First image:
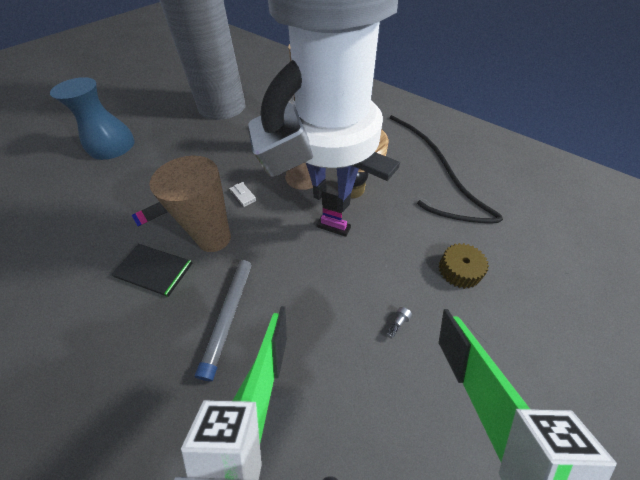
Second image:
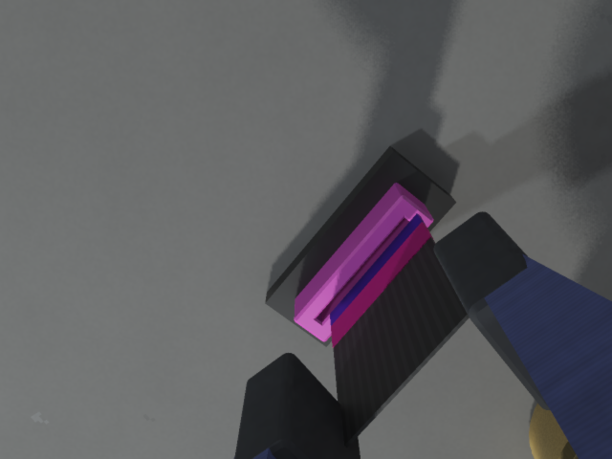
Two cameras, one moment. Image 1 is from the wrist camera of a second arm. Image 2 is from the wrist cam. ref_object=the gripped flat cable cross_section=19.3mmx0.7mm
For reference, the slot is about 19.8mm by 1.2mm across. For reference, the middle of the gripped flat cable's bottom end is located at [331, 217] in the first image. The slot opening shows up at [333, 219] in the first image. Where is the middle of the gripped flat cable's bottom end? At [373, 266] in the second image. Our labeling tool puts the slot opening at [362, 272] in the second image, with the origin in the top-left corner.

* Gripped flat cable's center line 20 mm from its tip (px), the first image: [332, 203]
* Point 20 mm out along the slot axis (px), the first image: [334, 204]
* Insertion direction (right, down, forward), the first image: [0.02, 0.60, 0.80]
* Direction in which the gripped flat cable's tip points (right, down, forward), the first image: [0.02, 0.60, 0.80]
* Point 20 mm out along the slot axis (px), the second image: [376, 337]
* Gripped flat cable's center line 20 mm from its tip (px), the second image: [391, 331]
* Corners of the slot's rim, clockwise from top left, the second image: [404, 218], [411, 223], [322, 323], [315, 318]
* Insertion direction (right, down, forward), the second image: [0.00, -0.32, 0.95]
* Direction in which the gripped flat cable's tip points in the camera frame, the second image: [0.00, -0.32, 0.95]
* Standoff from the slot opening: 1 mm
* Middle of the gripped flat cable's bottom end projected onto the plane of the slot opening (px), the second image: [373, 263]
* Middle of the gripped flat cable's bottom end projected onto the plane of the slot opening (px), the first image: [331, 218]
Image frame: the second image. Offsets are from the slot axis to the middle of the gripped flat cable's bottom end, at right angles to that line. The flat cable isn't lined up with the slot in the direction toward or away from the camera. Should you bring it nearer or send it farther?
Farther
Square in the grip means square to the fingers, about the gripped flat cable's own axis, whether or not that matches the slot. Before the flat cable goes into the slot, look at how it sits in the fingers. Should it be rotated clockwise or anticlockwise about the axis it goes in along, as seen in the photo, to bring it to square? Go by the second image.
It should be rotated clockwise.
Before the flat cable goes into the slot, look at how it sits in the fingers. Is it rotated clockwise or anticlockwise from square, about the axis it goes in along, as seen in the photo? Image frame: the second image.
It's rotated anticlockwise from square.
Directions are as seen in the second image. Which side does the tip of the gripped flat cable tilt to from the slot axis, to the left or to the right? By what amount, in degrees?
0 degrees
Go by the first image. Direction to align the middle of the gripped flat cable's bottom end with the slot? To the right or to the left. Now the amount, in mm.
2 mm right
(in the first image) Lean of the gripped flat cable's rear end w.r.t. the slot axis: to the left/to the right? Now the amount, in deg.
0 degrees
